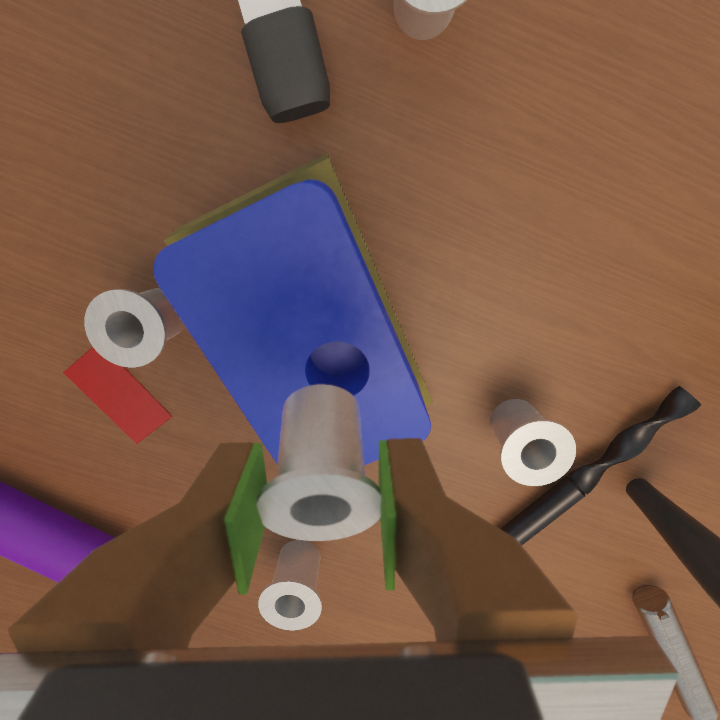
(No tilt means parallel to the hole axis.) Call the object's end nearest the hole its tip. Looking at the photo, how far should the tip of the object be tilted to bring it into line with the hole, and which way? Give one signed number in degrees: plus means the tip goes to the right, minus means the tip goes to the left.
3.3°
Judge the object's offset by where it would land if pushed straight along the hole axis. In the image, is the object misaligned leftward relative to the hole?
Yes
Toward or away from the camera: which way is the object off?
Toward the camera
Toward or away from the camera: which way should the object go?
Away from the camera
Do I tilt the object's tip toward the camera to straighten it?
No.
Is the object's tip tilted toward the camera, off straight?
Yes.
